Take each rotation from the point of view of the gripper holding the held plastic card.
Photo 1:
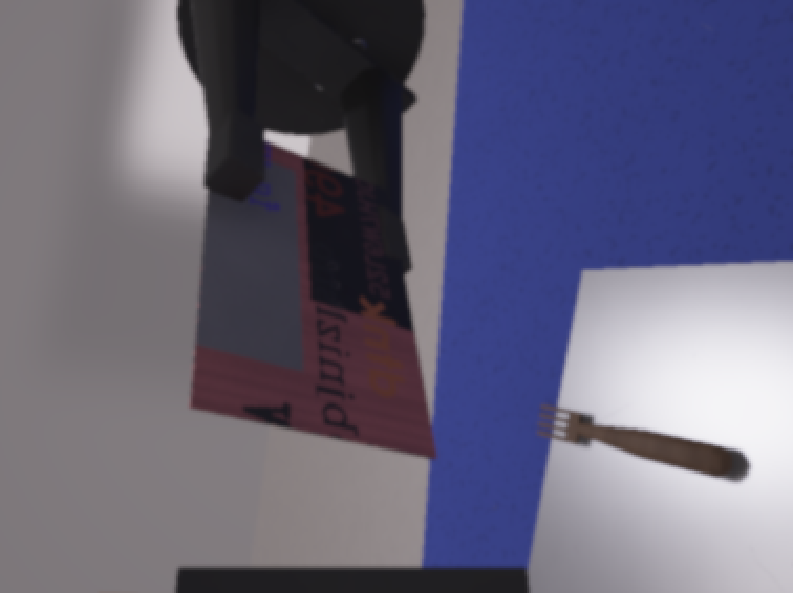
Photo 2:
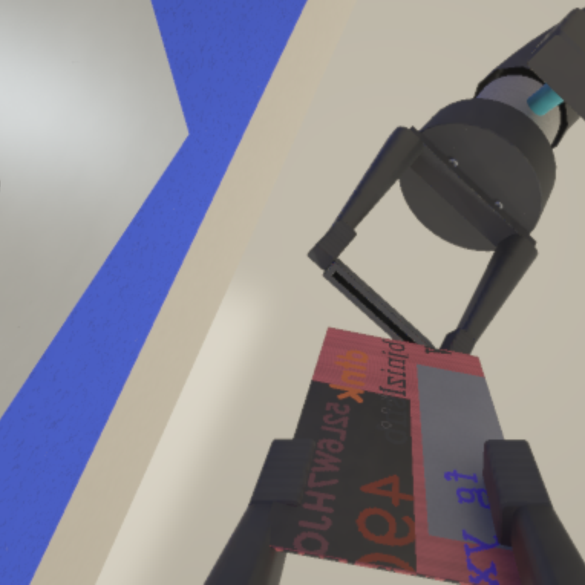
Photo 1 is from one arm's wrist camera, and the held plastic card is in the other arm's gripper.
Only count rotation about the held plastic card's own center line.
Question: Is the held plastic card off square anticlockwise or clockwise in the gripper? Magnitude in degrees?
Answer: 12 degrees clockwise

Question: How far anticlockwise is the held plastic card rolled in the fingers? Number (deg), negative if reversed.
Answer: -12
